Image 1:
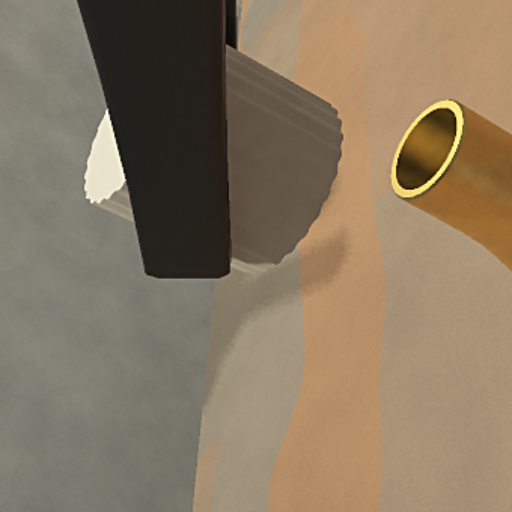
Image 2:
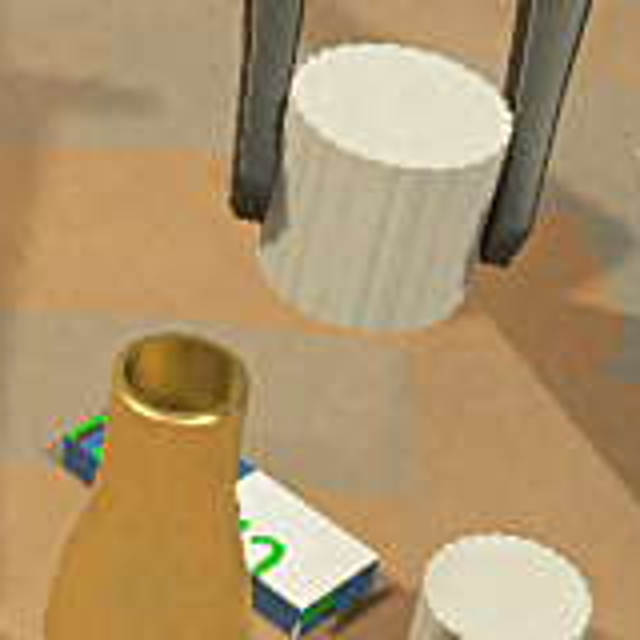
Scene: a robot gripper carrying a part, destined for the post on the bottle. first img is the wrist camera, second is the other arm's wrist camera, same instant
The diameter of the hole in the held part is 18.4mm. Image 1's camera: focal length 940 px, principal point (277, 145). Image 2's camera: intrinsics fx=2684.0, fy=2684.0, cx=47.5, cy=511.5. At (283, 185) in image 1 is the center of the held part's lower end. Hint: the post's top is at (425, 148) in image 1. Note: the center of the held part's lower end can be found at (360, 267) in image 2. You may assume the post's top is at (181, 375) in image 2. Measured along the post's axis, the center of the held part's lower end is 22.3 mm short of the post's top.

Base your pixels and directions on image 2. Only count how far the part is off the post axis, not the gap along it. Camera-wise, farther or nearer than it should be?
Nearer

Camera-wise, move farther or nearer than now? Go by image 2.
Farther

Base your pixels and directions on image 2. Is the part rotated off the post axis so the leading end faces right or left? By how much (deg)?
left, 3°
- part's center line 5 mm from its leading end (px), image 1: (251, 169)
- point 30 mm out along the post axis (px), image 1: (257, 51)
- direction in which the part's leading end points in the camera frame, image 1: [0.80, 0.43, 0.42]
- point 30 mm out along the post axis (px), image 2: (208, 170)
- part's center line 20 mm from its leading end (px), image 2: (398, 117)
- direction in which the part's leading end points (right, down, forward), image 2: [-0.13, 0.74, 0.66]
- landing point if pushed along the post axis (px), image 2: (332, 416)
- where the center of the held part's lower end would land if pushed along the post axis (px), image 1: (417, 255)
